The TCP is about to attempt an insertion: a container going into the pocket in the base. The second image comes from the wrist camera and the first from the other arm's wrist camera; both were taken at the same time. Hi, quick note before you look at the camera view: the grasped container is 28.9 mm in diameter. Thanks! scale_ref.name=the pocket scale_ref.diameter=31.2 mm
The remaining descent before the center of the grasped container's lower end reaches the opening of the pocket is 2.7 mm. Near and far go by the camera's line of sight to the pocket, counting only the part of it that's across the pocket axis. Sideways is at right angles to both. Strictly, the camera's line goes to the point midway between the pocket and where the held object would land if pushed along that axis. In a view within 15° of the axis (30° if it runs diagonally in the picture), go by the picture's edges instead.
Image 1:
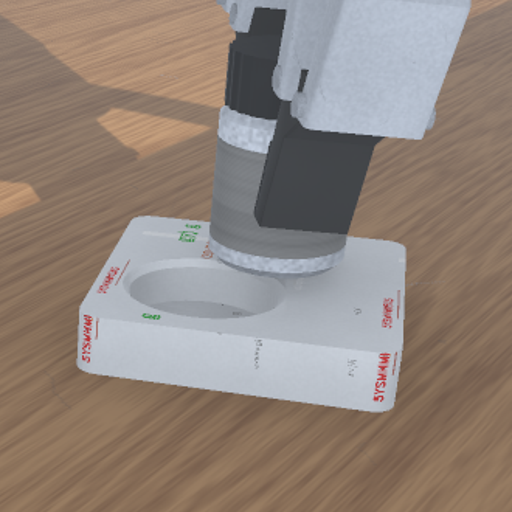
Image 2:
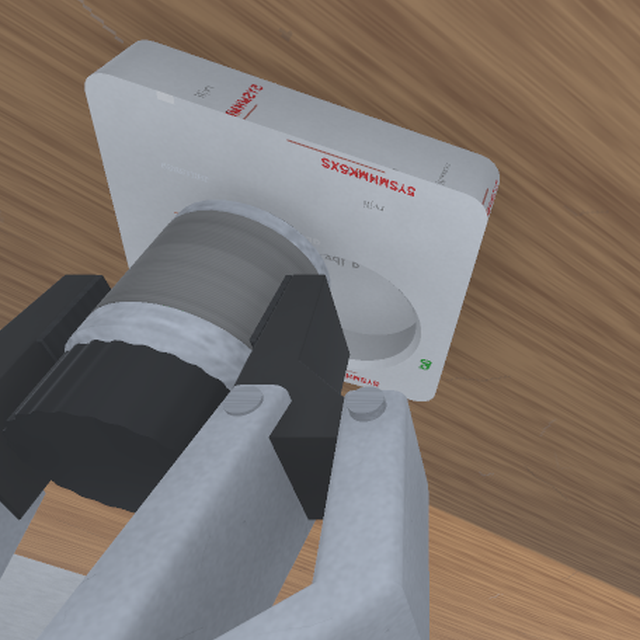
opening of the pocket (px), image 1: (203, 286)
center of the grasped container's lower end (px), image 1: (274, 257)
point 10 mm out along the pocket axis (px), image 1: (207, 242)
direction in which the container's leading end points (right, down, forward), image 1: [-0.01, 0.92, 0.40]
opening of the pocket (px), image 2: (340, 317)
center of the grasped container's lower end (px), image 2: (257, 258)
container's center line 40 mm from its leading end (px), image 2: (137, 435)
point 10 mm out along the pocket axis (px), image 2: (323, 352)
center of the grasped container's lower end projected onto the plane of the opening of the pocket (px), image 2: (263, 249)
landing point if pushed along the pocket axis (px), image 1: (273, 268)
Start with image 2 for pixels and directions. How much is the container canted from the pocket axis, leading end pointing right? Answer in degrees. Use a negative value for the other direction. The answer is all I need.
0
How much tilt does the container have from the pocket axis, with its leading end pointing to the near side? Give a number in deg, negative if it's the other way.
0
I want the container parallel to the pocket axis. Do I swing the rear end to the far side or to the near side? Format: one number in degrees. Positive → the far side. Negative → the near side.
0
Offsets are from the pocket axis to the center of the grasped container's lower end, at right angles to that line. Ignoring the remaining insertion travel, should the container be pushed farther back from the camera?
Yes.
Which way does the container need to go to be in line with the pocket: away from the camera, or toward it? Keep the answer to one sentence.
It needs to go away from the camera.
